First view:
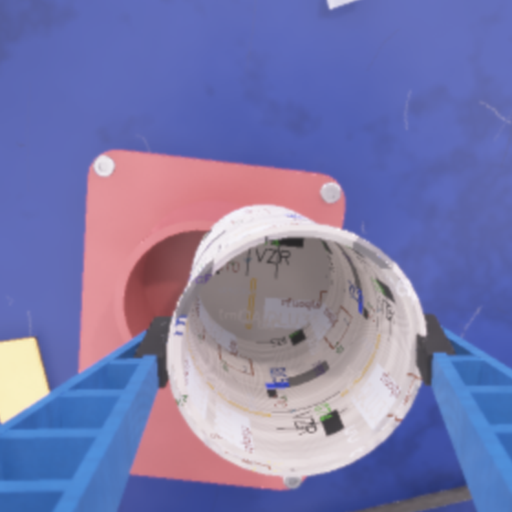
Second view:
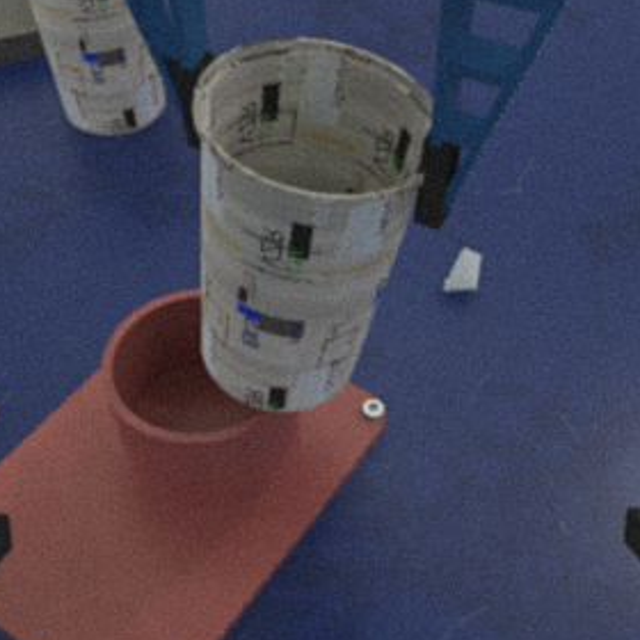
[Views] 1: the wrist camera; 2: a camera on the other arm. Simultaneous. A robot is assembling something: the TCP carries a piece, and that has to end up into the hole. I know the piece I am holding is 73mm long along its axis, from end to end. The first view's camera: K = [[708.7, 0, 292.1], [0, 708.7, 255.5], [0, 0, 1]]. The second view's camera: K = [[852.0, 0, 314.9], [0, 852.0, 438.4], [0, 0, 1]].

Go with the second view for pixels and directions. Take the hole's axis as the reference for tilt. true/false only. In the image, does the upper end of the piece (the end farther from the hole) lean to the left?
false
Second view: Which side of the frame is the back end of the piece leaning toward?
Right
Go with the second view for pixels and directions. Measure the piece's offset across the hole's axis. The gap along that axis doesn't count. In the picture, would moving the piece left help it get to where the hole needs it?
Yes
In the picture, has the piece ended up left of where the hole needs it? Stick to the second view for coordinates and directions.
No
